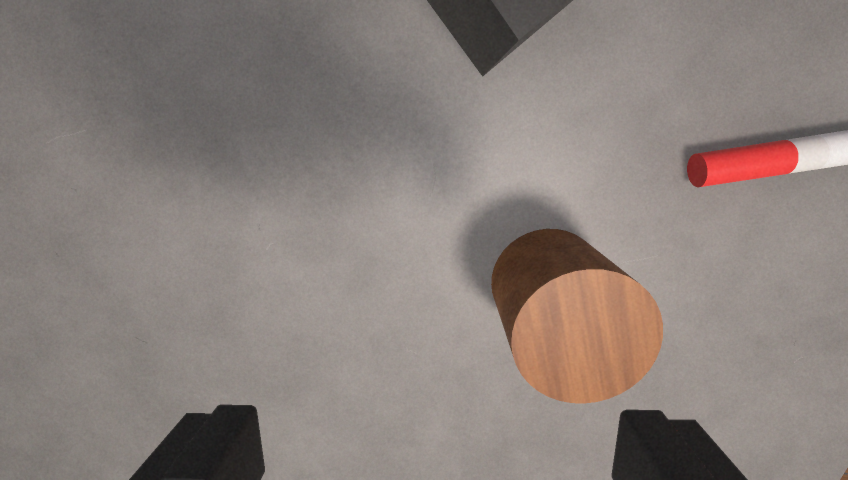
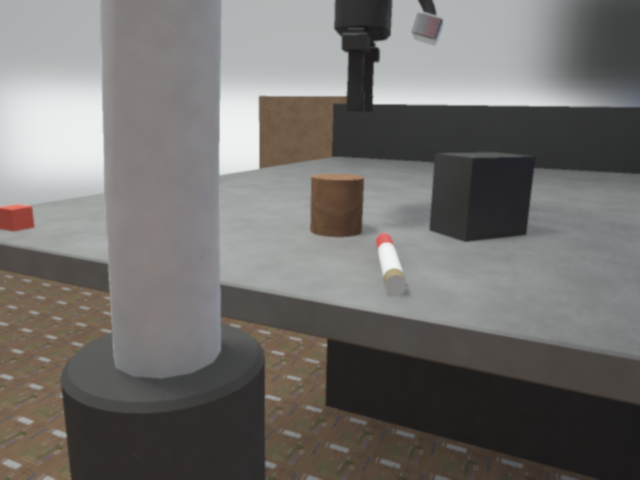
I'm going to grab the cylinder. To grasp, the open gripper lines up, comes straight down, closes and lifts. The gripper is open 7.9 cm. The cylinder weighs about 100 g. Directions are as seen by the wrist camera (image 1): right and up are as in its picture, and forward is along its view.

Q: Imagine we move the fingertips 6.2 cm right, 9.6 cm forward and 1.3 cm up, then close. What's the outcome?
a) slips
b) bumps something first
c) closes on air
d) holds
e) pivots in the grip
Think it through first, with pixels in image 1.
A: Open fingertips: (477, 309) and (652, 310)
Their height above the table: 3.7 cm
Way in: clear.
The fingers overlap it by 2.5 cm from their tips.
Width at the pads: 5.8 cm
Once gripped, the pads press on it head-on.
Weight: about 100 g
Center of mass: (563, 306), 0.1 cm horizontally from the middle of where it's gripped
The pads can hold that.
Answer: d
